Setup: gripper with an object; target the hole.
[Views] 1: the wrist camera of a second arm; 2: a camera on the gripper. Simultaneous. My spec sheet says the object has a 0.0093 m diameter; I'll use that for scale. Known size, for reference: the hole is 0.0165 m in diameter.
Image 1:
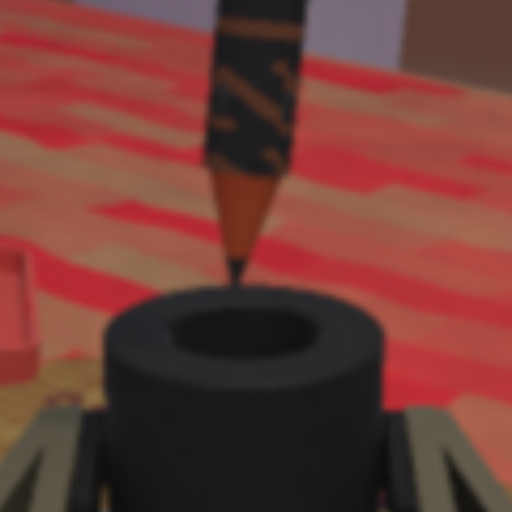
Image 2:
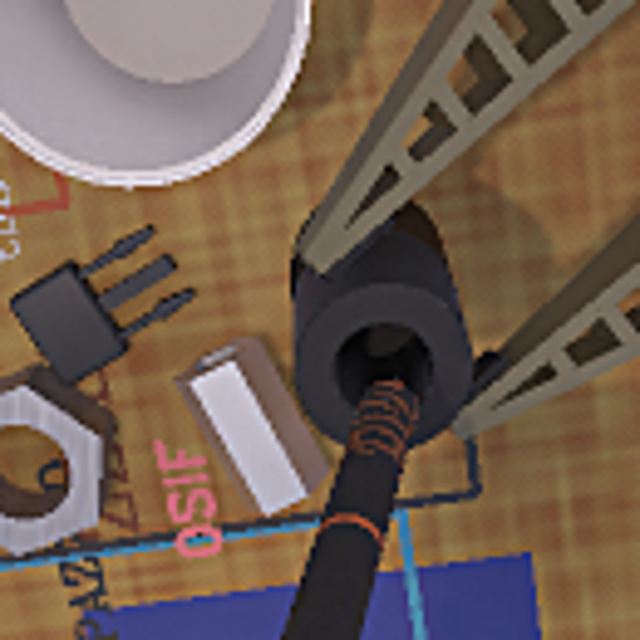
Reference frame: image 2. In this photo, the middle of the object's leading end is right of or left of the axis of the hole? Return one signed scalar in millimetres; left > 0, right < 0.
-2.0

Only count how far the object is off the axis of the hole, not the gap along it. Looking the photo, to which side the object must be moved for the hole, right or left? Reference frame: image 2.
Left
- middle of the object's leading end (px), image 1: (234, 284)
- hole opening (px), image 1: (243, 329)
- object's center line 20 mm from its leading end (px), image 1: (253, 94)
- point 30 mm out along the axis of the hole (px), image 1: (243, 51)
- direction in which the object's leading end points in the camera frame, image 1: [-0.10, 0.98, 0.18]
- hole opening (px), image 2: (383, 371)
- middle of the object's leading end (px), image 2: (397, 381)
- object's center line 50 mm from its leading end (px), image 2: (359, 509)
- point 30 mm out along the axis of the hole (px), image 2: (393, 440)
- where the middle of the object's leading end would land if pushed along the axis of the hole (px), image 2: (395, 369)
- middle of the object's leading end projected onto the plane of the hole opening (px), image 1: (235, 335)

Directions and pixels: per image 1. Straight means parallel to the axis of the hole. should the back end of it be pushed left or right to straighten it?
left

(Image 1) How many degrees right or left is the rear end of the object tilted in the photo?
6° right.
